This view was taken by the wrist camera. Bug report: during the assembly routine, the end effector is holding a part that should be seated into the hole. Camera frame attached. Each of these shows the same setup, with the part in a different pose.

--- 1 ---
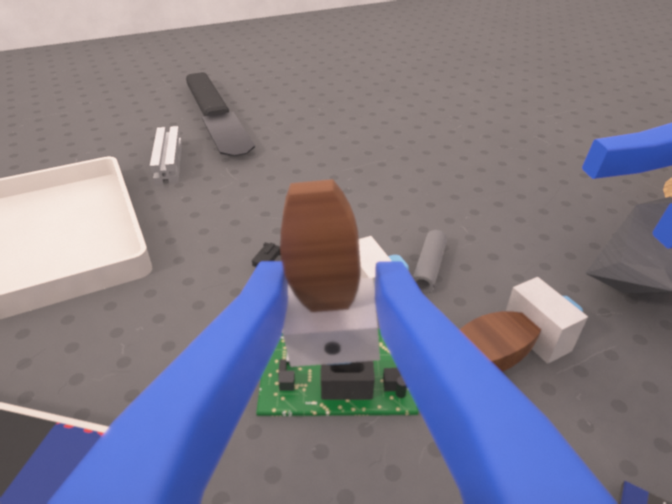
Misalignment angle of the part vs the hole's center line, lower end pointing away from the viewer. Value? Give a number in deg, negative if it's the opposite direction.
-0.3

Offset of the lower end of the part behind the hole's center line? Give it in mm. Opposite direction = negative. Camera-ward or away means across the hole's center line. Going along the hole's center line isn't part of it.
-13.7

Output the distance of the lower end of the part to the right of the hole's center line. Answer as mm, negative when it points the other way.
-3.4

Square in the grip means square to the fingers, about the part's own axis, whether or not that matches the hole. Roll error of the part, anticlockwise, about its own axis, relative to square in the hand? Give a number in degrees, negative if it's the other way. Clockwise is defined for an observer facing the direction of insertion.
0.0

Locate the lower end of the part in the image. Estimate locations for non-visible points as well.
(338, 359)

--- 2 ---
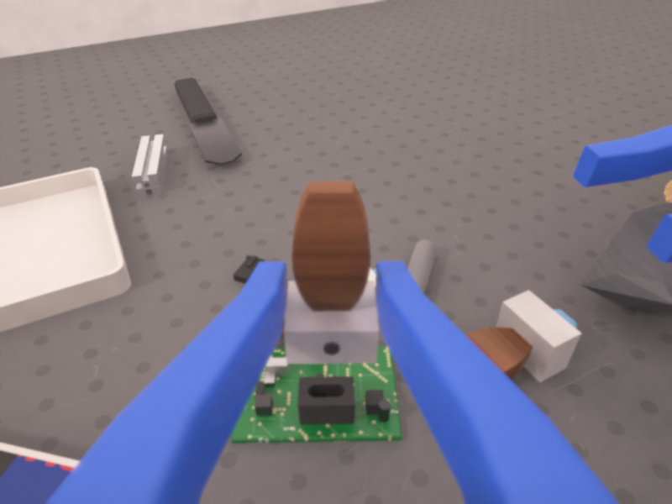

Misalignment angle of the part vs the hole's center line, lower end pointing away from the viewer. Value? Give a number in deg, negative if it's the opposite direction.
0.0

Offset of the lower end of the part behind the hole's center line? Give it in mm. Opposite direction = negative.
-1.6

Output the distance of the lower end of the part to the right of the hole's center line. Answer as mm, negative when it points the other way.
2.4

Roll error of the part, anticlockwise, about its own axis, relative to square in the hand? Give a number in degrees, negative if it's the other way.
0.0

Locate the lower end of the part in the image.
(331, 358)
